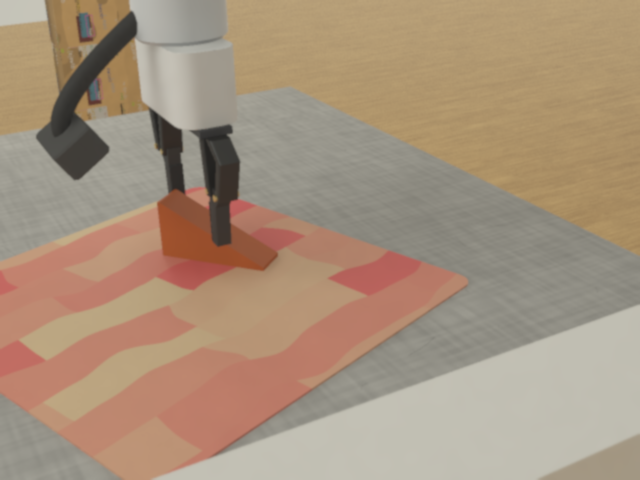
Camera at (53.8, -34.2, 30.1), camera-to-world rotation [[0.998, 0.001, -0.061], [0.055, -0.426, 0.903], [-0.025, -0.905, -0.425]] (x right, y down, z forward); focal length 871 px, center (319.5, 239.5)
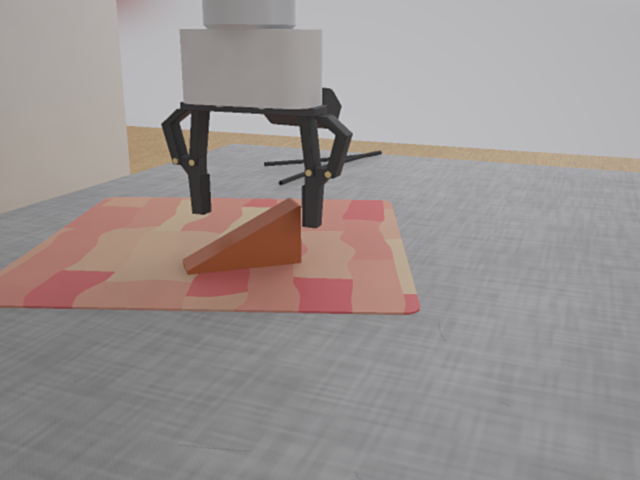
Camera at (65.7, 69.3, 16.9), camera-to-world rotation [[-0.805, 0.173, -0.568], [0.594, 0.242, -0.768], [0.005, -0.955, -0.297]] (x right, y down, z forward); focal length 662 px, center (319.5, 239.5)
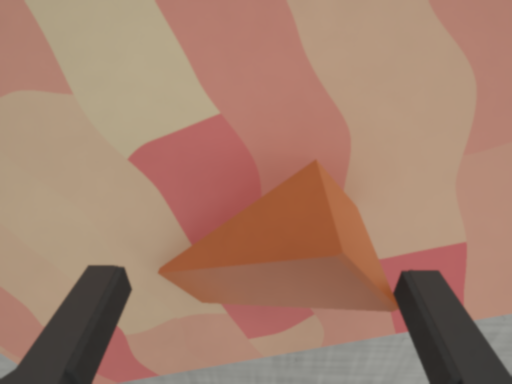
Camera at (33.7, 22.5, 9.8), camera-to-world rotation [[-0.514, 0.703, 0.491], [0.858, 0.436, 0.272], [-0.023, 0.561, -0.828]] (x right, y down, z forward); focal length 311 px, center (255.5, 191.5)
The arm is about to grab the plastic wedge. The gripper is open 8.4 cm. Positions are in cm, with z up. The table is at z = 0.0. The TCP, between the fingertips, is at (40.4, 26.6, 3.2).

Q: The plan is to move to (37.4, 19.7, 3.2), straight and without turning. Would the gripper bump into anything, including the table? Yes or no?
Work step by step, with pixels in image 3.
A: Path of the gripper's tip: (261, 279) to (51, 78)
Height above the table: 3.2 cm to 3.2 cm
After 0.9 cm, a finger hits the plastic wedge at (398, 309).
Answer: Yes

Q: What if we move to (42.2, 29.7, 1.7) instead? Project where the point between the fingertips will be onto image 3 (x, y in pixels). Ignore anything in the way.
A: (304, 302)

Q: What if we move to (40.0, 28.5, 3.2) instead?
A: (318, 294)

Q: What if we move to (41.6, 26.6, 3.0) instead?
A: (243, 293)

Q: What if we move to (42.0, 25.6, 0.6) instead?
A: (220, 241)

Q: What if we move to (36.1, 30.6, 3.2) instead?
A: (464, 245)
